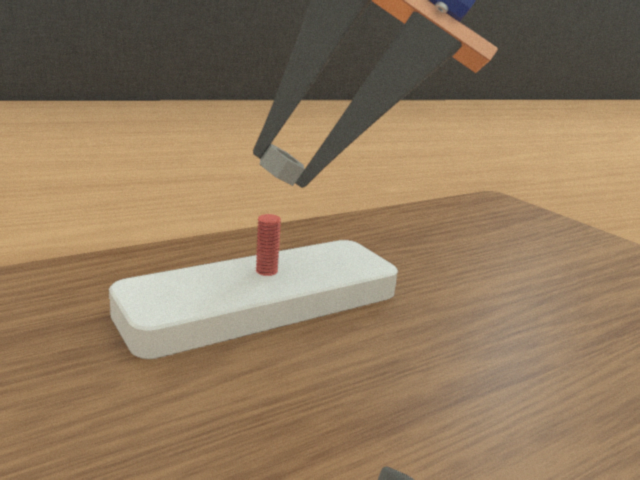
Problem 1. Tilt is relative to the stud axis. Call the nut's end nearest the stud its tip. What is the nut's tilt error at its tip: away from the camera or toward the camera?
The tip is off by 5.0° toward the camera.

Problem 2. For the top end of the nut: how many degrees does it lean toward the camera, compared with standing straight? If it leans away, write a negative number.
-5.0°

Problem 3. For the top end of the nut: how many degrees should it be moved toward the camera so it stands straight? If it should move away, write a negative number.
+5.0°

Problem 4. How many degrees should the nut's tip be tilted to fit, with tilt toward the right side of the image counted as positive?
30.1°

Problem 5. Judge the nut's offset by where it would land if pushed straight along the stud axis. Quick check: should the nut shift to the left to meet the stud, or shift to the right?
It should shift to the left.

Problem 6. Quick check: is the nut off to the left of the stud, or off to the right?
It's off to the right.
